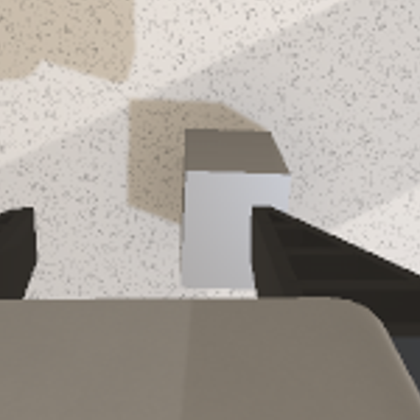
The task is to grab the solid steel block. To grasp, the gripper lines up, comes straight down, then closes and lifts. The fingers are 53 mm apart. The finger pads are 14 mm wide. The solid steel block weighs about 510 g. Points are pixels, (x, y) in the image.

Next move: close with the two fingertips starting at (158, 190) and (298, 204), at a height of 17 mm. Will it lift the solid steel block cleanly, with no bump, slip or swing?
Yes.
